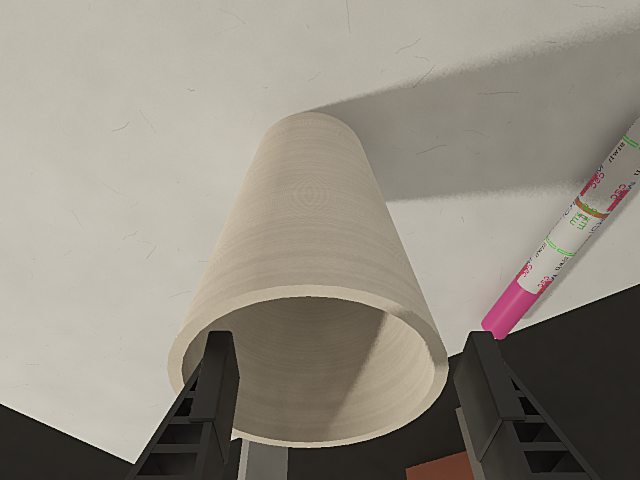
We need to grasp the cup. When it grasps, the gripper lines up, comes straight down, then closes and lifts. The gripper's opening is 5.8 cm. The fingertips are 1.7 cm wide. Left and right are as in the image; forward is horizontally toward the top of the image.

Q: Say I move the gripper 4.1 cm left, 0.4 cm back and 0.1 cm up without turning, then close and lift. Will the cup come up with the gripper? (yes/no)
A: yes
